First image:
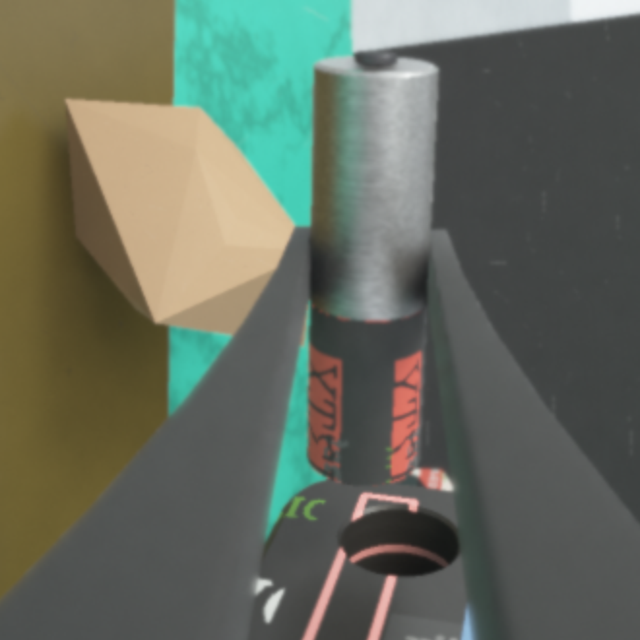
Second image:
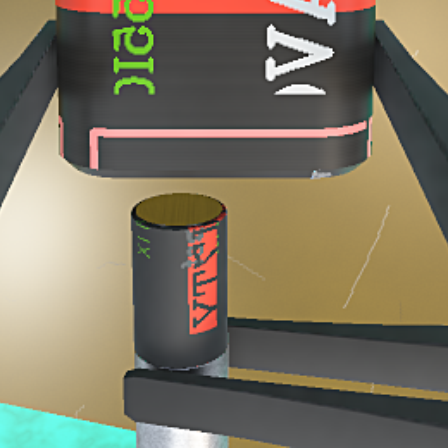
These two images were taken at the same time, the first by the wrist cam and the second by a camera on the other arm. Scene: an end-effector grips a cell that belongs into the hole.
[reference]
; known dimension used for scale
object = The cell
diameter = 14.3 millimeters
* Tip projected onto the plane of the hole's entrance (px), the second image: [178, 136]
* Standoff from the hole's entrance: 11.2 mm
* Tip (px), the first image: [363, 458]
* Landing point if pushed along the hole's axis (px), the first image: [361, 536]
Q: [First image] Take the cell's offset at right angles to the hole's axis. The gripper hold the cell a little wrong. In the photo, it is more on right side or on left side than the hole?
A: Left side
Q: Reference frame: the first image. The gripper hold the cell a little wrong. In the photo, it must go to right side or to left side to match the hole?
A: Right side
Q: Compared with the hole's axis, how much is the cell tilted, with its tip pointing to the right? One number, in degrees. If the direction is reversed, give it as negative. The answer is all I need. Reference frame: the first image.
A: -0.4
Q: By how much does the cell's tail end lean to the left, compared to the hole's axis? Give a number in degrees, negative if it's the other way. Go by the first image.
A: -0.4
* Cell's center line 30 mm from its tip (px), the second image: [181, 394]
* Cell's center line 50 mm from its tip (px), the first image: [375, 63]
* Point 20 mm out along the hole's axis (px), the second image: [172, 279]
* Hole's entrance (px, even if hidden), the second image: [171, 146]
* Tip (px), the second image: [179, 208]
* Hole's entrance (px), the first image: [400, 538]
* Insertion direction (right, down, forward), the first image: [-0.02, 0.97, 0.25]
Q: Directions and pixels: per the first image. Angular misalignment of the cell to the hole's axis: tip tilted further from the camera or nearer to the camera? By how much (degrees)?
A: Further, 0.5°
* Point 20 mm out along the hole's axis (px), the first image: [405, 395]
